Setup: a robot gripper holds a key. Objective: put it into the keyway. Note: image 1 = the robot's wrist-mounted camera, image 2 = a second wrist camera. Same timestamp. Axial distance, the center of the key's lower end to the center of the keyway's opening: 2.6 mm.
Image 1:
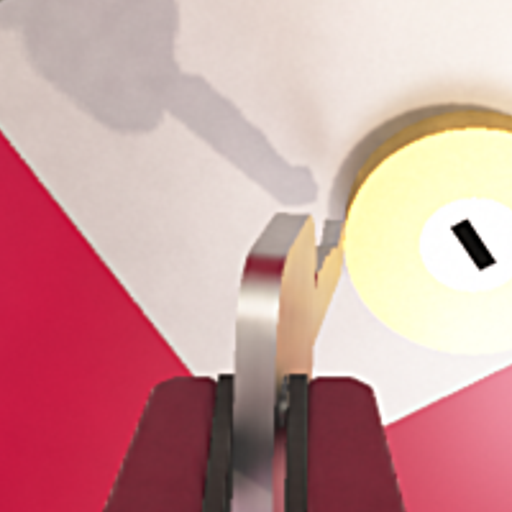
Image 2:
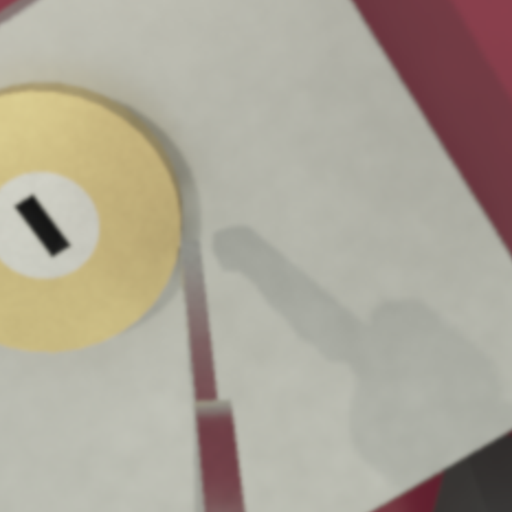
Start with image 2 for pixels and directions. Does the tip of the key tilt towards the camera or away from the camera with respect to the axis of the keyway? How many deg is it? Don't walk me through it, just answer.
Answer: 16° towards

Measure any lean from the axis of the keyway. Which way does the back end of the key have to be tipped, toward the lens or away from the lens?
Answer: Toward the lens

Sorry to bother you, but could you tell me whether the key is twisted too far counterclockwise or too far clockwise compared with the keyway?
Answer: Clockwise

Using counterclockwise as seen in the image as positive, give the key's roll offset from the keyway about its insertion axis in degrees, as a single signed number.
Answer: -32

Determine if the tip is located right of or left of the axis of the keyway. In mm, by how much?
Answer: 16.9 mm right

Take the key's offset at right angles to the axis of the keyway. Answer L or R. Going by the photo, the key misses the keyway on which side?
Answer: R

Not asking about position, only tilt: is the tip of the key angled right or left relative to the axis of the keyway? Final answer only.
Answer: left
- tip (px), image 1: (335, 238)
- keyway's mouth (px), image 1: (473, 244)
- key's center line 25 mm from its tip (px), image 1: (308, 299)
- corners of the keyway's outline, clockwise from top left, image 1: (447, 226), (467, 216), (498, 262), (479, 272)
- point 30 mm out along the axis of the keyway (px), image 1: (497, 409)
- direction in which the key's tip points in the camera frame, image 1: [0.13, -0.02, 0.99]
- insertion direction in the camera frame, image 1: [0.04, -0.33, 0.94]
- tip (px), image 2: (189, 249)
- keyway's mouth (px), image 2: (42, 225)
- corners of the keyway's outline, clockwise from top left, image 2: (13, 205), (33, 193), (71, 245), (52, 258)
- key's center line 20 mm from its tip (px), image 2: (201, 370)
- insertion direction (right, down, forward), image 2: [-0.04, -0.27, 0.96]
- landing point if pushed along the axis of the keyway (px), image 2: (189, 241)
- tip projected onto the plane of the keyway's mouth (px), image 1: (336, 226)
